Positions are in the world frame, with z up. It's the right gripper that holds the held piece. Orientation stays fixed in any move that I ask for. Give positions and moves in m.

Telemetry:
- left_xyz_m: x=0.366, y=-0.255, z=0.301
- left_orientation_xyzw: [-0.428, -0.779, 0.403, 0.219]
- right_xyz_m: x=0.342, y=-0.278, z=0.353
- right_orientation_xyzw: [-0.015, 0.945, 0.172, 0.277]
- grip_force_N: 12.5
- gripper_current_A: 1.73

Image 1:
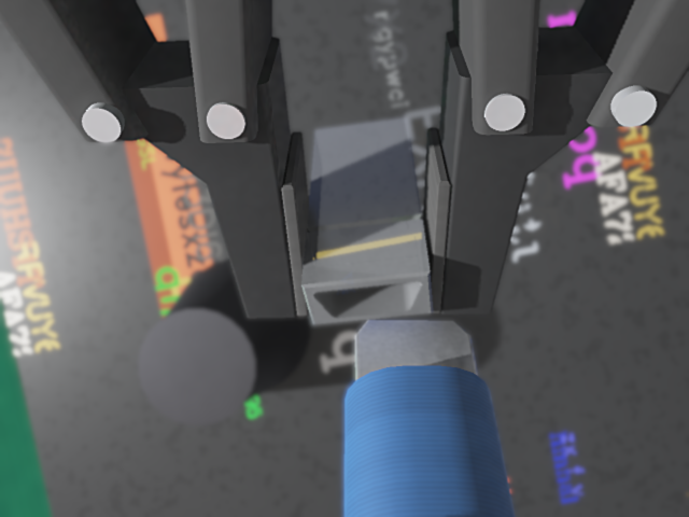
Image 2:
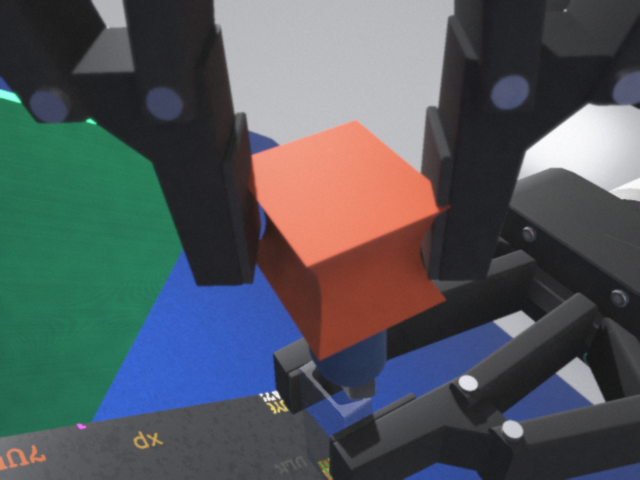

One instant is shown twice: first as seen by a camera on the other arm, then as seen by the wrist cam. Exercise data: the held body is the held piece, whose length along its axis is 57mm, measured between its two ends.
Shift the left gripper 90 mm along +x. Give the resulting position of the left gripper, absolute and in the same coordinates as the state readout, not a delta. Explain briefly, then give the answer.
Now at x=0.366, y=-0.255, z=0.301
Move by x=0.090, y=0.000, z=0.000
x: 0.366 + 0.090 = 0.456
y: -0.255 + 0.000 = -0.255
z: 0.301 + 0.000 = 0.301
=> x=0.456, y=-0.255, z=0.301
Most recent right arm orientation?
[-0.015, 0.945, 0.172, 0.277]
